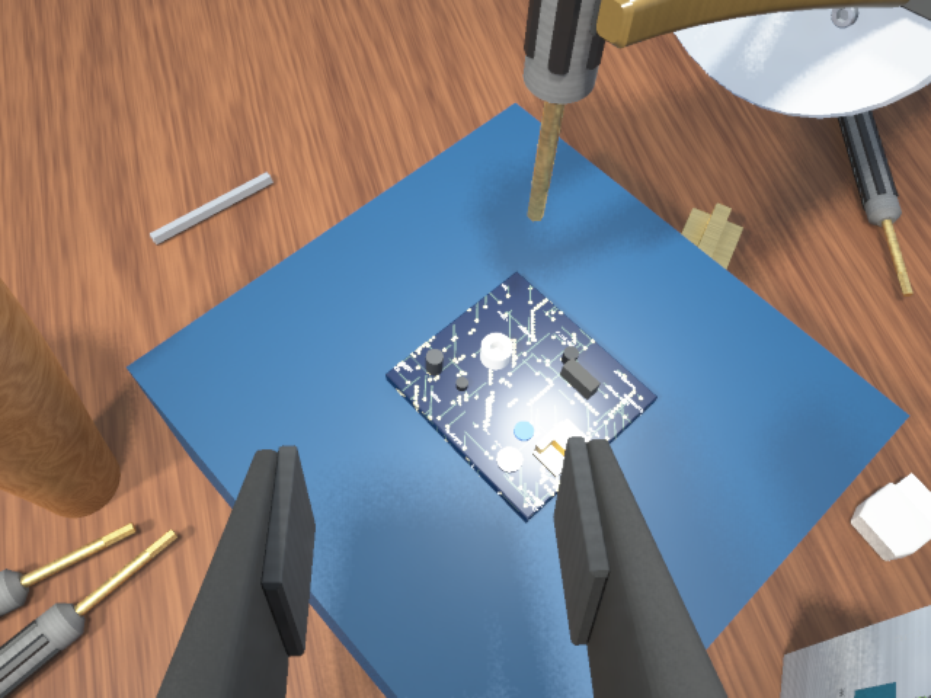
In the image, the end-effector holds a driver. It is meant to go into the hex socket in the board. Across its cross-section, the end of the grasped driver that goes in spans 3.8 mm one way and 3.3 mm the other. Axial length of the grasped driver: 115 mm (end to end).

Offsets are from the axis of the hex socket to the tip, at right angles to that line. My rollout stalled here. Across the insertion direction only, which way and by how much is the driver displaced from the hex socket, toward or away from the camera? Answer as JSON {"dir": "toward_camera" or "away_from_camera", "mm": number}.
{"dir": "away_from_camera", "mm": 7}
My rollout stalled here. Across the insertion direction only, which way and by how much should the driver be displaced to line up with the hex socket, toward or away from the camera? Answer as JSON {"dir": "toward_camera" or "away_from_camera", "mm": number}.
{"dir": "toward_camera", "mm": 7}
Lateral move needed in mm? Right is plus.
-3 mm
